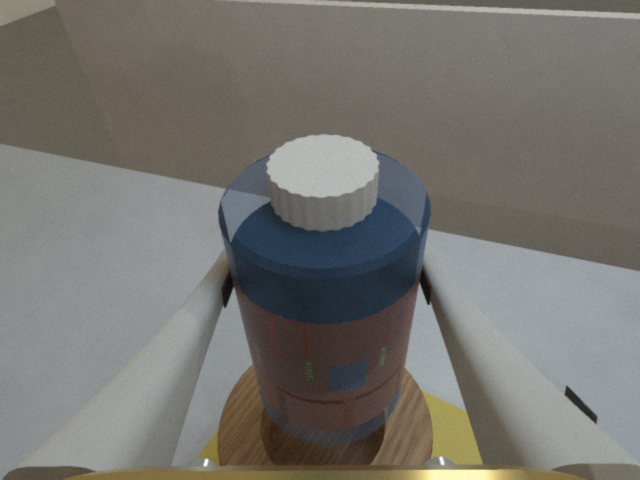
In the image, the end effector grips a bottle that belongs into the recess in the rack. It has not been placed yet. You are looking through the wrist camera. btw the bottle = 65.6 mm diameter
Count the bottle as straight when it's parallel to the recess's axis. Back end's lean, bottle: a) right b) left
a
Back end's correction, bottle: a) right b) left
b
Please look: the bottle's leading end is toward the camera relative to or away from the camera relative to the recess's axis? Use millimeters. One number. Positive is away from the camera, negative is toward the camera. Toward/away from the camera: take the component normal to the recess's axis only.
-3
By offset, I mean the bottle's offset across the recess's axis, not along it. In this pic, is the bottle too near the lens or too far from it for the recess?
Too near
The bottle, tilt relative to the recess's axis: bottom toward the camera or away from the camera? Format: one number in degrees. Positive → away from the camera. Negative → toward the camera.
+1
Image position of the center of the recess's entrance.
(322,419)
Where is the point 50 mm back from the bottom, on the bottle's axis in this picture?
(327,309)
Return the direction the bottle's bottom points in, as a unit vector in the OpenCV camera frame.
[0.03, 0.73, 0.68]
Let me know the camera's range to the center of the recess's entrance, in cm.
26.3 cm
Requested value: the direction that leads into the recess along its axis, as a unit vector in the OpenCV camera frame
[0.07, 0.74, 0.67]
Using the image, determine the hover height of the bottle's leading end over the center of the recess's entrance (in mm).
46 mm
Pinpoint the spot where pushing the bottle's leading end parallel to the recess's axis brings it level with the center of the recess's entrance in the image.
(334,423)
